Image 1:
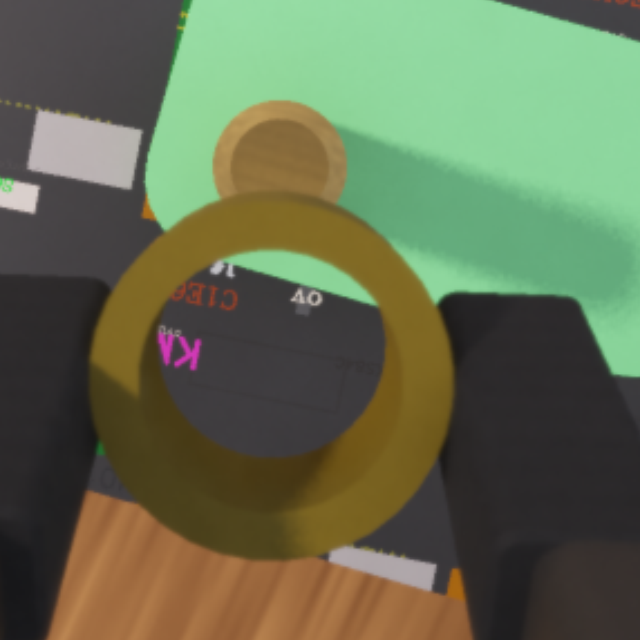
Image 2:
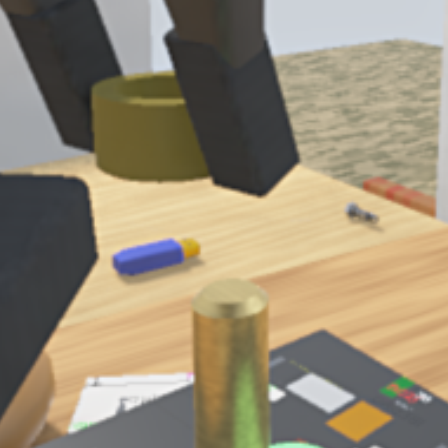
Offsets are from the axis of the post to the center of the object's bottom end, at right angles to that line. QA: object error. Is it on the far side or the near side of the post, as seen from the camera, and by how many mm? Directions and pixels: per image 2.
Near side, 9.1 mm
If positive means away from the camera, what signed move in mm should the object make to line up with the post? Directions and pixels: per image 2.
+9.1 mm
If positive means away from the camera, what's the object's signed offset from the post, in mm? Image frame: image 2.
-9.1 mm
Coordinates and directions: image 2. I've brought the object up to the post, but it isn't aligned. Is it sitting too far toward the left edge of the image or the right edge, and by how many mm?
The left edge, 9.2 mm
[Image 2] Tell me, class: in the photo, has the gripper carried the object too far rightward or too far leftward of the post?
It has carried it too far leftward.
